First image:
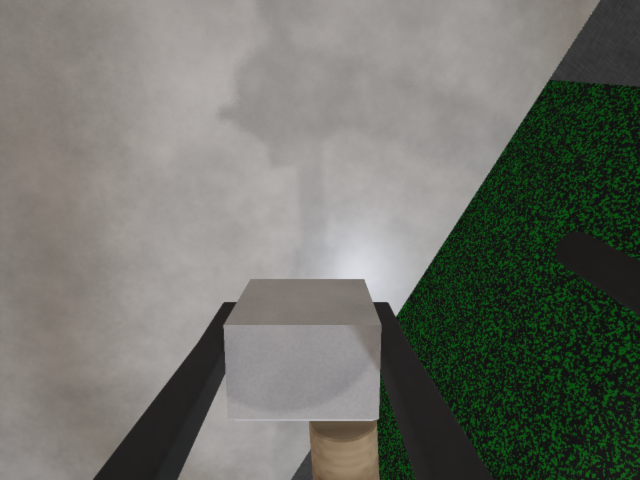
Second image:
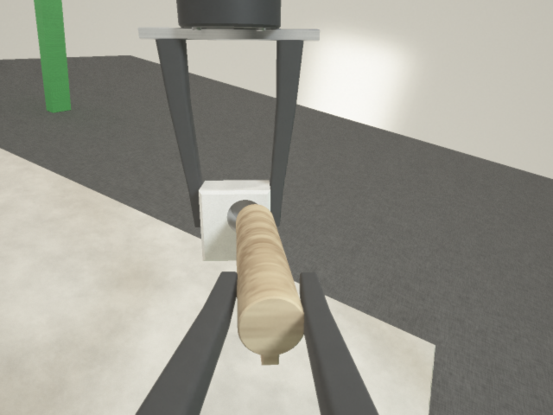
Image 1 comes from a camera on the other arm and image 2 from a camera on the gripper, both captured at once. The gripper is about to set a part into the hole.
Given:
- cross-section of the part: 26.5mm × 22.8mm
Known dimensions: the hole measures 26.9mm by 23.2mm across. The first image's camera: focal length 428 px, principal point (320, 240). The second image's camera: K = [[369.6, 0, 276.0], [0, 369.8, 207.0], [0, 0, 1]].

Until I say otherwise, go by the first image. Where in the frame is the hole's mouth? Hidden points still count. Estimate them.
(324, 393)

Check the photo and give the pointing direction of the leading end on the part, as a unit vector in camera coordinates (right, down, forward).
[-0.06, -0.98, -0.19]

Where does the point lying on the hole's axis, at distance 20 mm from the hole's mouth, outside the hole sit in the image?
(324, 447)

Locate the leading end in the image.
(342, 418)

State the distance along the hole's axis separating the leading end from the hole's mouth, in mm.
9 mm

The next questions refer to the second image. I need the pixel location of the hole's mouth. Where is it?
(245, 217)

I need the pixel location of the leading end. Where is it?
(254, 222)

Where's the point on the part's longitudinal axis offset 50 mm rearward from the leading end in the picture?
(260, 256)

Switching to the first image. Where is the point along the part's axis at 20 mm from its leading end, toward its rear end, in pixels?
(345, 471)

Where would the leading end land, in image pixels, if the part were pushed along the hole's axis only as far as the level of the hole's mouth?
(342, 393)

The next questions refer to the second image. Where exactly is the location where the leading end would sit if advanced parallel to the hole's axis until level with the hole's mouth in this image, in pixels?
(255, 217)

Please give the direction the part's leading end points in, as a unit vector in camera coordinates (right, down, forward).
[-0.11, -0.29, 0.95]

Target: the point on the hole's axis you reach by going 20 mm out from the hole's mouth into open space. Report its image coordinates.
(244, 228)

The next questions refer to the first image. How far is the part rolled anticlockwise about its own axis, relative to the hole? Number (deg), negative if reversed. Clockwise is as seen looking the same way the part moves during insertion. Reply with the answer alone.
-2.6

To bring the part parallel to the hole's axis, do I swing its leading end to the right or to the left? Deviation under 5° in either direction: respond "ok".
ok

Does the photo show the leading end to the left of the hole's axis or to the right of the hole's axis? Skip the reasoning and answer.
right

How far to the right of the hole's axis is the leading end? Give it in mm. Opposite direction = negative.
6
